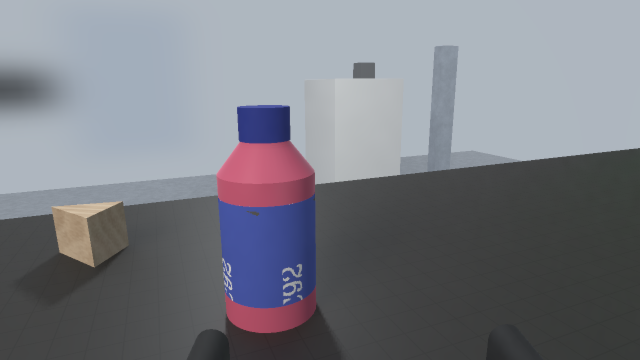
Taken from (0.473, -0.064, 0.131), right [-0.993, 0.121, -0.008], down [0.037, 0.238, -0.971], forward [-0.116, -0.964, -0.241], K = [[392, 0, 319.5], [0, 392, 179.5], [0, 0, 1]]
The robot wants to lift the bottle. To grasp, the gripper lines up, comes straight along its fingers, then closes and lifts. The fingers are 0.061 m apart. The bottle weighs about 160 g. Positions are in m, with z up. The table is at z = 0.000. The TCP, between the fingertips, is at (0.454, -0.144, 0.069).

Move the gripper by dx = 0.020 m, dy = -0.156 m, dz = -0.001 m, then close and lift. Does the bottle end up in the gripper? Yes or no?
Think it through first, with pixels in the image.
Open fingertips: (222, 188) and (320, 187)
Their height above the table: 0.068 m
Way in: clear.
The fingers overlap it by 0.049 m from their tips.
Width at the pads: 0.053 m
Once gripped, the pads press on it head-on.
Weight: about 160 g
Center of mass: (268, 228)
The pads can hold that.
Answer: Yes

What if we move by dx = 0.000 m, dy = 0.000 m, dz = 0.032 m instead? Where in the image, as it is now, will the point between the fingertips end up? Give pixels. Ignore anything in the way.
(360, 223)

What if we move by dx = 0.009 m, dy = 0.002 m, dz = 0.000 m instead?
(320, 358)
